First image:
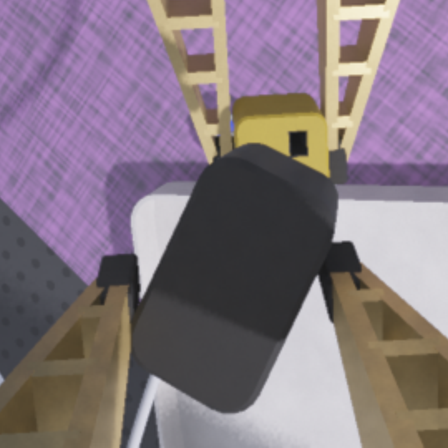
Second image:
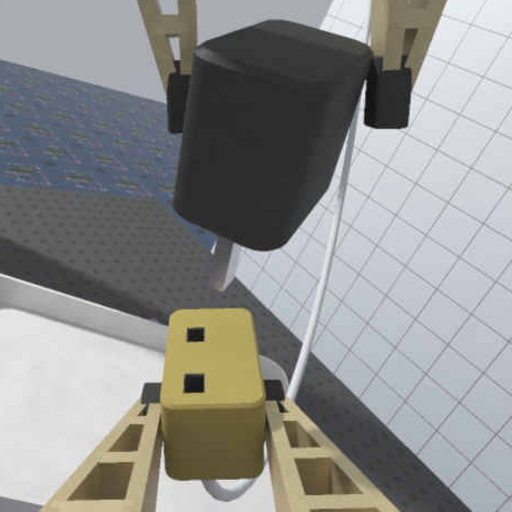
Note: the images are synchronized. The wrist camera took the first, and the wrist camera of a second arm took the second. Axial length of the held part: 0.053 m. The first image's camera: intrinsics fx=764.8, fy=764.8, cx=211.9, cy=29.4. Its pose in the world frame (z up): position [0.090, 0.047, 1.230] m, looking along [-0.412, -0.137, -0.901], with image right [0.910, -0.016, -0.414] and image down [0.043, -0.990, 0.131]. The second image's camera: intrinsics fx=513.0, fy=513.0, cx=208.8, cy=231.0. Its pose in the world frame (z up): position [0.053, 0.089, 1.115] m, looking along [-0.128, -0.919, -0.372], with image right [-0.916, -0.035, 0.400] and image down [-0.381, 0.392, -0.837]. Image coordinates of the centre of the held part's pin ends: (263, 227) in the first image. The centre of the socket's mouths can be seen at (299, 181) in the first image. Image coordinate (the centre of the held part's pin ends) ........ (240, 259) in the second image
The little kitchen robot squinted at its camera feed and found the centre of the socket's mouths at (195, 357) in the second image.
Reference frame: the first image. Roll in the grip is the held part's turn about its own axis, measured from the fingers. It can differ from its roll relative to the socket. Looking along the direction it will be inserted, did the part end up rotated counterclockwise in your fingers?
No
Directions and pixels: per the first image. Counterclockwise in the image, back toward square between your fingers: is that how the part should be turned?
Yes
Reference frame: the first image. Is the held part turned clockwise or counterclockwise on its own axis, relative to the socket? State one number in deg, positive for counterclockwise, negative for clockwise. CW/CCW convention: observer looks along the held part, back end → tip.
-28
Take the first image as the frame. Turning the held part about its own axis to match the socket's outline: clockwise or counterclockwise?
counterclockwise
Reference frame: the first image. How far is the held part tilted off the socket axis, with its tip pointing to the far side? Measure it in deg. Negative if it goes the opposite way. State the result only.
15
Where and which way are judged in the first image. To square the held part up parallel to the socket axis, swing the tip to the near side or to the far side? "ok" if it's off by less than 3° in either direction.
near side
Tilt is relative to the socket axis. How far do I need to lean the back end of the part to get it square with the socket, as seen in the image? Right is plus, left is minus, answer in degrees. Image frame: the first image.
7°
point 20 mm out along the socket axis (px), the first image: (309, 210)
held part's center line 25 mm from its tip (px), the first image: (249, 250)
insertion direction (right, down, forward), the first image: [-0.01, -0.16, 0.99]
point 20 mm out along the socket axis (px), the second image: (192, 291)
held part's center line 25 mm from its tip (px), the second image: (262, 173)
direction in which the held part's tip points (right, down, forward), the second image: [-0.16, 0.81, 0.57]
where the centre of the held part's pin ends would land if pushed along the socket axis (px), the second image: (240, 355)
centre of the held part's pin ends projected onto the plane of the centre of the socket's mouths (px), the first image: (256, 185)
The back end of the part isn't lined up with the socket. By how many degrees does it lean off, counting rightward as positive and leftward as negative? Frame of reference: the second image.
+10°
